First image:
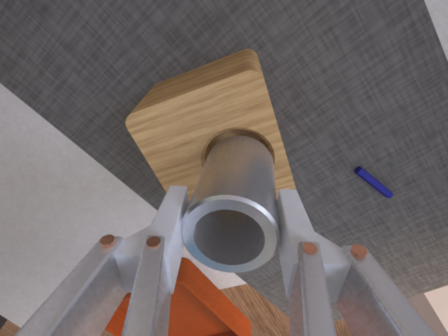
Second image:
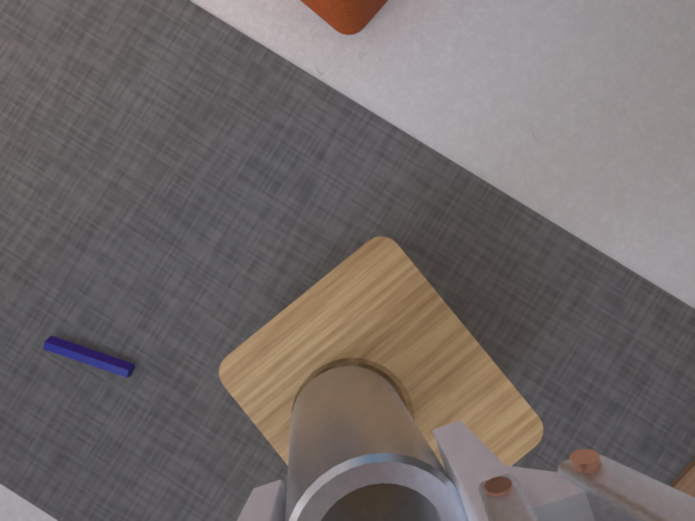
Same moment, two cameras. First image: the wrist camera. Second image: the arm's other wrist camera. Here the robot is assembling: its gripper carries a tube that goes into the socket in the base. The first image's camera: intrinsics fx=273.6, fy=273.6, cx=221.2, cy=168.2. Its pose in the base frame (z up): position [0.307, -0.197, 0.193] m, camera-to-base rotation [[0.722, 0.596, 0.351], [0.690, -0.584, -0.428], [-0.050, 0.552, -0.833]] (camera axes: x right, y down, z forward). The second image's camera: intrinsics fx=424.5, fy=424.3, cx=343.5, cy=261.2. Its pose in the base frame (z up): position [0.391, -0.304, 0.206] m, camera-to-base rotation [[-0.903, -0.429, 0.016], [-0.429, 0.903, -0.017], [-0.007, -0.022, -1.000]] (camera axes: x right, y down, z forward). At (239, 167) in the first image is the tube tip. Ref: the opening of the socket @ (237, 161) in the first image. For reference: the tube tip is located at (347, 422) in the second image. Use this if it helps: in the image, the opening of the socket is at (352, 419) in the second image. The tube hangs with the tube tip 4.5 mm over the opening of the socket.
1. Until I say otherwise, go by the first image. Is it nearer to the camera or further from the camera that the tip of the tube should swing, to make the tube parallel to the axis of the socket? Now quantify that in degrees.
6° nearer

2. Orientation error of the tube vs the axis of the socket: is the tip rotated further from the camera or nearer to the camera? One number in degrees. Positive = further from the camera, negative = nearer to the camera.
+6

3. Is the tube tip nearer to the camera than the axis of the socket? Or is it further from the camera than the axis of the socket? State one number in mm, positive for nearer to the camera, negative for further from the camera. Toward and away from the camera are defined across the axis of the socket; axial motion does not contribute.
-1.3

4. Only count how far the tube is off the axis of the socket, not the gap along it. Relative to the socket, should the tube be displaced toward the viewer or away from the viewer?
Toward the viewer
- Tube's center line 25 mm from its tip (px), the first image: (236, 190)

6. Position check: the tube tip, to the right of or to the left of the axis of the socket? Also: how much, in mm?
1.3 mm right

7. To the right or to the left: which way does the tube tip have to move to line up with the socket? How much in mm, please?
1.3 mm left
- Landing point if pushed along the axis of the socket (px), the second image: (347, 417)
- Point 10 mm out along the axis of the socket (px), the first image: (237, 170)
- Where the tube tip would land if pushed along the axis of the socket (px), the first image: (239, 163)
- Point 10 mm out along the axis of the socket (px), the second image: (353, 430)
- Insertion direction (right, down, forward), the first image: [0.05, -0.55, 0.83]
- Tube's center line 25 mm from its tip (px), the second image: (357, 459)
